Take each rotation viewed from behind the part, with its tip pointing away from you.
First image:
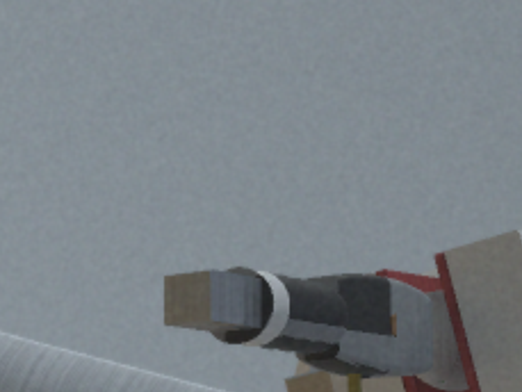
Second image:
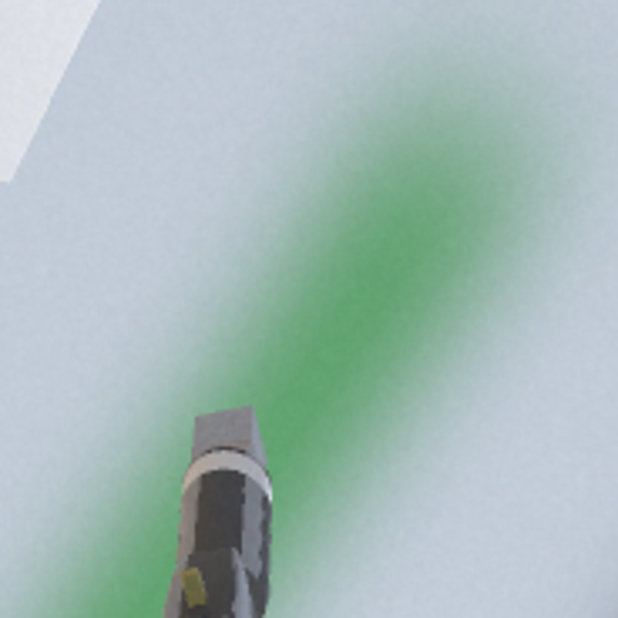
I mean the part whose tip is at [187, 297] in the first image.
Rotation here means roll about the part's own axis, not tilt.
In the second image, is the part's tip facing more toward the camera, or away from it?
away
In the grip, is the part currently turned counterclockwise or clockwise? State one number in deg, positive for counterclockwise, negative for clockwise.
11
